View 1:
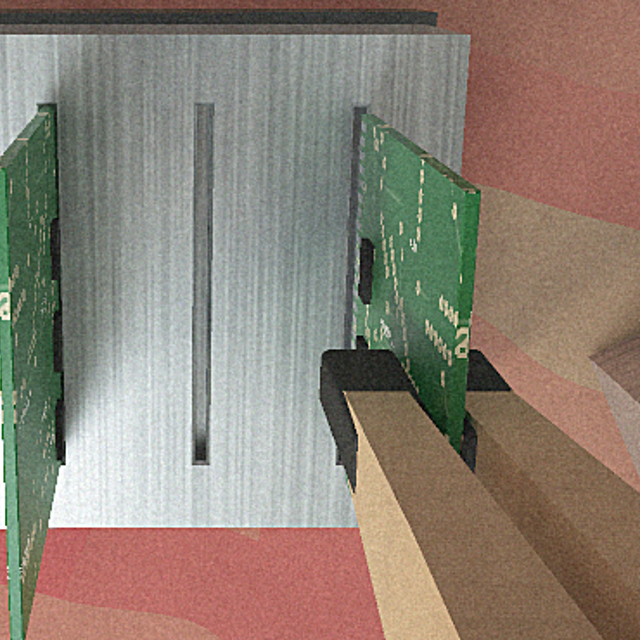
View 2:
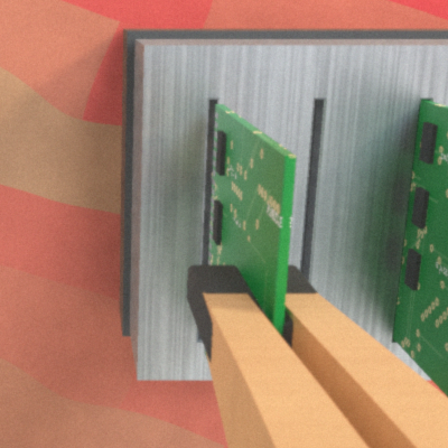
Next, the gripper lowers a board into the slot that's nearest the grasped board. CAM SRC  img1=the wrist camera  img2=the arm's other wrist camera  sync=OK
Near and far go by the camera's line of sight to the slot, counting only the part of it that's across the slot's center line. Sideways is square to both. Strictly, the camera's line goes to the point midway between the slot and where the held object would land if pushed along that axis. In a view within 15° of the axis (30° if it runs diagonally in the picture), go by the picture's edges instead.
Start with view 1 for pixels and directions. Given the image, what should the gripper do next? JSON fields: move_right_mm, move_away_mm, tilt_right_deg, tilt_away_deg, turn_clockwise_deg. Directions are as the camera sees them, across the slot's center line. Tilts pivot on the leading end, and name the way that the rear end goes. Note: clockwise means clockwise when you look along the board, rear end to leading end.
{"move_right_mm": 0.2, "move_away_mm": 0.0, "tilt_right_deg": 0, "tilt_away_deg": 0, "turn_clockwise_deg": 0}
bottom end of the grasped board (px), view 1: (358, 304)
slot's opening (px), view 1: (352, 292)
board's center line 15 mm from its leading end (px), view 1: (375, 334)
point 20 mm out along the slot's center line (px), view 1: (374, 329)
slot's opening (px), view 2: (208, 225)
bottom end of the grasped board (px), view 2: (213, 233)
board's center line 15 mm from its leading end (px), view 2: (224, 253)
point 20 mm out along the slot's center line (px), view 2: (222, 251)
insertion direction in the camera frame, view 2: [0.00, -0.29, 0.96]
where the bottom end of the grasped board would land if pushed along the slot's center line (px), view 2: (208, 225)
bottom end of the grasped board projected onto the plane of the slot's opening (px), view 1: (351, 292)
